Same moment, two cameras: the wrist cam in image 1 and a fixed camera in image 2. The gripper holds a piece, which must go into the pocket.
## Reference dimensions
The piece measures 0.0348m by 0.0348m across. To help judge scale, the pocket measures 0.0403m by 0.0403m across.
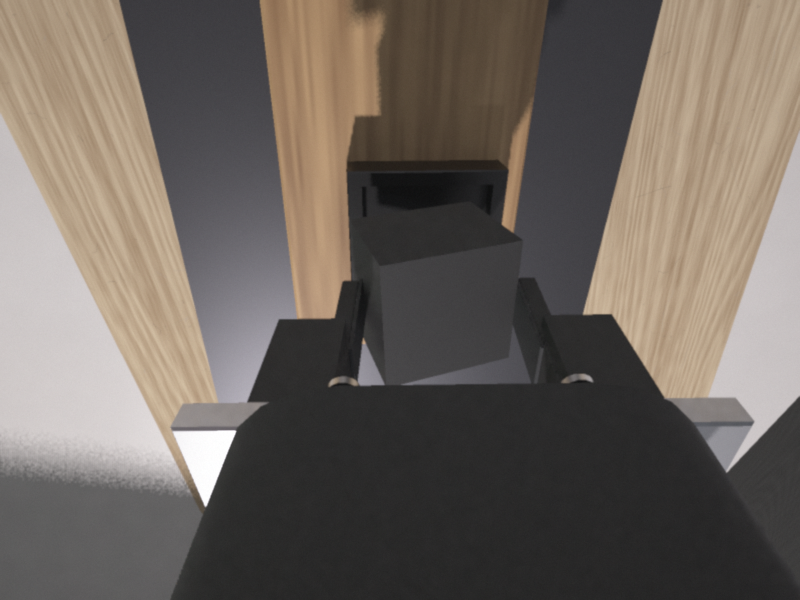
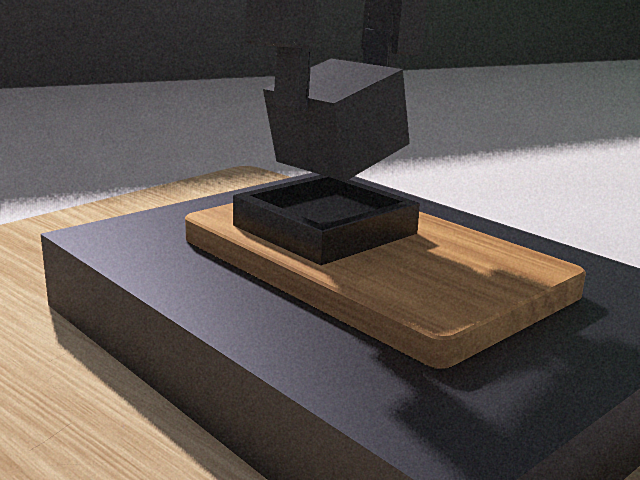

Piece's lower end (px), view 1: (412, 266)
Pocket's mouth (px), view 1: (425, 246)
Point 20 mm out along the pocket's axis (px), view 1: (435, 275)
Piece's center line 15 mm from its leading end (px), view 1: (431, 291)
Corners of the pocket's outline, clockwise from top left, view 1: (361, 186), (493, 184), (480, 298), (364, 302)
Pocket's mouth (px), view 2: (326, 198)
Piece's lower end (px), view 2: (342, 152)
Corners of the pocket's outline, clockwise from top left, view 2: (249, 195), (328, 176), (403, 201), (322, 224)
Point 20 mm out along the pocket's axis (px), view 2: (327, 145)
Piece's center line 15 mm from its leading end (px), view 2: (337, 114)
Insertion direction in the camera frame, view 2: [-0.03, 0.93, 0.36]
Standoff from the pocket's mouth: 0.0166 m
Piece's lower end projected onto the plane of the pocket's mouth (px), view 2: (340, 196)
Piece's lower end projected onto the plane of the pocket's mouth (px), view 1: (406, 243)
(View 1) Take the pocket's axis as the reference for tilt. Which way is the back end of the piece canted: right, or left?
It's canted right.
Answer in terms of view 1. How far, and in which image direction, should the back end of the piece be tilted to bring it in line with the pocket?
12° to the left
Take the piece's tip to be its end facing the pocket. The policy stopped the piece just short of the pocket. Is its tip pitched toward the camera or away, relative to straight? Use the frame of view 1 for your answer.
Its tip is pitched toward the camera.
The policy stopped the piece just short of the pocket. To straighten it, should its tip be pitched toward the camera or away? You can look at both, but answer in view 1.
Its tip should be pitched away from the camera.
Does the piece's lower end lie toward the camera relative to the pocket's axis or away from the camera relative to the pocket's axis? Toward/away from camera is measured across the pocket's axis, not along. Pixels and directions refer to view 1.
Toward
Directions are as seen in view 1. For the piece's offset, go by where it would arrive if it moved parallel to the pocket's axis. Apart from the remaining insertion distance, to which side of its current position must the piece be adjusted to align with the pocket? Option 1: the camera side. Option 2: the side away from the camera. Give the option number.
2
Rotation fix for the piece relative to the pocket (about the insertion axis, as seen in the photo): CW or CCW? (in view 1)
CW
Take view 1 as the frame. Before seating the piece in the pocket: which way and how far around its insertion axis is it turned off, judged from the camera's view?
counterclockwise 2°
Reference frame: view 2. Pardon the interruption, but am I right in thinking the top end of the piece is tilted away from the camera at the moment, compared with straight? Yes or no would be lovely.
No
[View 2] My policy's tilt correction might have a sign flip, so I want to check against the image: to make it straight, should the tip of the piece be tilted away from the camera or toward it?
The tip should be tilted toward the camera.
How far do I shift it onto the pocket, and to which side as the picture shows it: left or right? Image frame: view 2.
5.5 mm to the left
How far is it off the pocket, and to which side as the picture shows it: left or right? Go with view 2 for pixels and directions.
5.5 mm to the right
